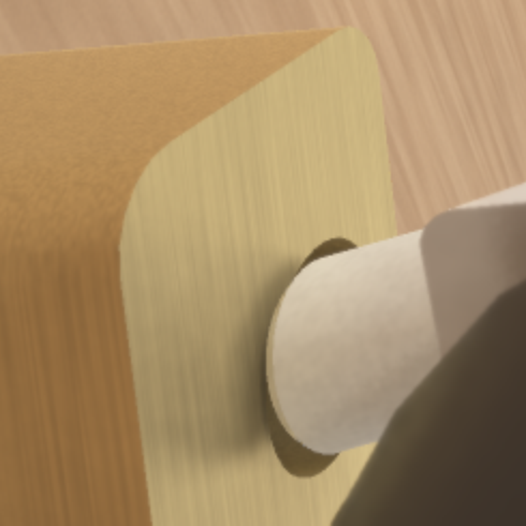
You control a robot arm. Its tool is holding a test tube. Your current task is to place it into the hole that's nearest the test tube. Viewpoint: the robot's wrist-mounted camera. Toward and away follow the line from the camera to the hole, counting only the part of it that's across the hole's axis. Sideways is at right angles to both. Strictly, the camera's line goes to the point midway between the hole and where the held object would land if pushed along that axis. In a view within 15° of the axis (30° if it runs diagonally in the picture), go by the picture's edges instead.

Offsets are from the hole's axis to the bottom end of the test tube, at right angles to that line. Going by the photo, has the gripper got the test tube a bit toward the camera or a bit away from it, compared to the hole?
A bit toward the camera, 4.0 mm.

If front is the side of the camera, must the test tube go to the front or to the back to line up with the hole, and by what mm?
To the back, 4.0 mm.

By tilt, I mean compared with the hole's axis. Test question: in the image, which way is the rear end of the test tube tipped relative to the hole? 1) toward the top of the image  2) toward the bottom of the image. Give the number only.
1

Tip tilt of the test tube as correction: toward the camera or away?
As correction, the tip should be tilted 8° toward the camera.
